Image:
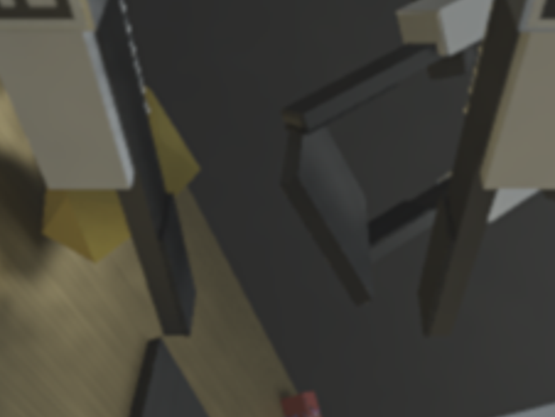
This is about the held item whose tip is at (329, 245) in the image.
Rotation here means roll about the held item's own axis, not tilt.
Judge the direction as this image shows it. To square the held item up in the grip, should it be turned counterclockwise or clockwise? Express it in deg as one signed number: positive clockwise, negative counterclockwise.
11
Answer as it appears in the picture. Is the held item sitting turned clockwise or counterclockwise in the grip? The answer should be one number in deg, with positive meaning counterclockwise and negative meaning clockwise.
11
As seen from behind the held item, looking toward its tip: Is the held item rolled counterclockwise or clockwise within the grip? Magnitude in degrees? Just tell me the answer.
Clockwise, 11°
